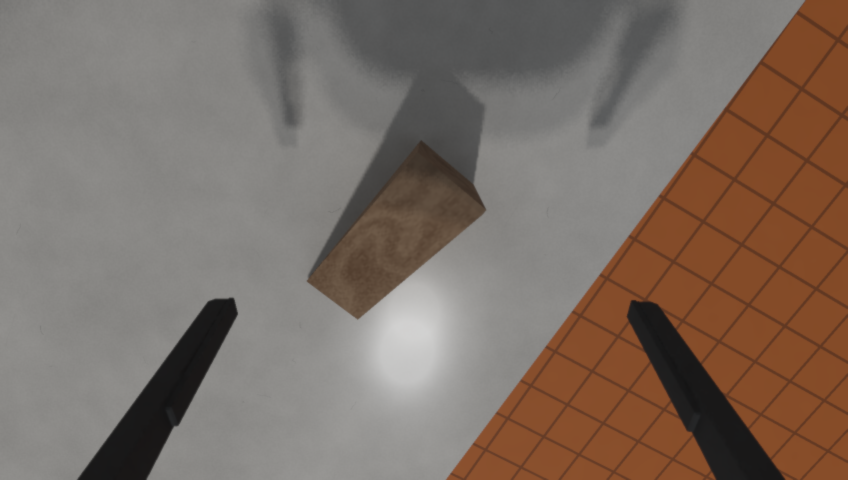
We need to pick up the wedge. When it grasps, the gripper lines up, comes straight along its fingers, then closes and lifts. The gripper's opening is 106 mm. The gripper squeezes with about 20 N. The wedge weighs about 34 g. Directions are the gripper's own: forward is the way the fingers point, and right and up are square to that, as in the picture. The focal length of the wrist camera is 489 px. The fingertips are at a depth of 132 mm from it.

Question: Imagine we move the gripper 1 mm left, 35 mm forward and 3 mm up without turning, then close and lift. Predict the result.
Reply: A finger catches its edge, and pushes it aside.

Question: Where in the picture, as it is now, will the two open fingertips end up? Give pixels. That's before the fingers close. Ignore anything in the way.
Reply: [266, 232] and [589, 234]

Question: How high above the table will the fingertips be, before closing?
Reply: 42 mm

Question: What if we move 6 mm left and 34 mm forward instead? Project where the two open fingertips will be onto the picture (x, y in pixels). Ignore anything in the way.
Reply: [253, 240] and [572, 242]

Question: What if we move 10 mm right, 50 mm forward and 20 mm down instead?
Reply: [319, 266] and [598, 267]
